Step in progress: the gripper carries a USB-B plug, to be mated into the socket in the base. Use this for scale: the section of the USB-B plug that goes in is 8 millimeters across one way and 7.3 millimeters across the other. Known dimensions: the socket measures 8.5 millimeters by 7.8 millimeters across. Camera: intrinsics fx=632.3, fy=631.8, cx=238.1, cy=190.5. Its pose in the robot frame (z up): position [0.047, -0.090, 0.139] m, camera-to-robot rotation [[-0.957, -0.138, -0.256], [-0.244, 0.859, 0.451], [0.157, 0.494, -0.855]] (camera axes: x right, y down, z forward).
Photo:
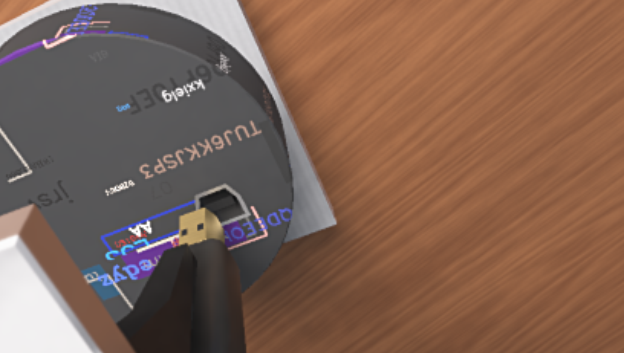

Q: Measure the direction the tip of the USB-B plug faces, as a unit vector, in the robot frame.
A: [-0.06, -0.16, -0.99]
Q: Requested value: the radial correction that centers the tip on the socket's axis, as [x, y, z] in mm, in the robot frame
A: [-3.6, -2.8, 0.7]
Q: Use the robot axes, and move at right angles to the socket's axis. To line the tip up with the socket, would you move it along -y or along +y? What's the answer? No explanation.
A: -y
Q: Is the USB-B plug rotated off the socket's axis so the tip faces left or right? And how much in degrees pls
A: Left, 2.3°
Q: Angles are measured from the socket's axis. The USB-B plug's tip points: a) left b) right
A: a
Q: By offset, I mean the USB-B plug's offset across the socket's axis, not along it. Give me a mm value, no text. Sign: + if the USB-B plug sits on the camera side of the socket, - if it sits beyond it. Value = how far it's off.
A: -2.0
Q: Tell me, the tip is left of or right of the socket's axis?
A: Left
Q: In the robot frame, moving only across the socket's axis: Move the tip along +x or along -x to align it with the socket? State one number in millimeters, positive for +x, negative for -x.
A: -3.6
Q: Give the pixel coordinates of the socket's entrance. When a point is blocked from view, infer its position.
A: (219, 206)
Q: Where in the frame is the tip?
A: (199, 223)
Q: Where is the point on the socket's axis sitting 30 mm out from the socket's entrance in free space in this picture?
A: (219, 307)
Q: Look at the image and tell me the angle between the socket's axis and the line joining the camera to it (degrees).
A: 34.8°
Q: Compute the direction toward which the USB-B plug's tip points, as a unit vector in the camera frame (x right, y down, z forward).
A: [-0.06, -0.62, 0.79]
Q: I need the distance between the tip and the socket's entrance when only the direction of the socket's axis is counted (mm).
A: 3.3 mm
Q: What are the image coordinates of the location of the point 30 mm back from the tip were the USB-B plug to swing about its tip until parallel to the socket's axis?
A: (194, 329)
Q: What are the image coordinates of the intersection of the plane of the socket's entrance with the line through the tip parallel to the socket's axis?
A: (199, 214)
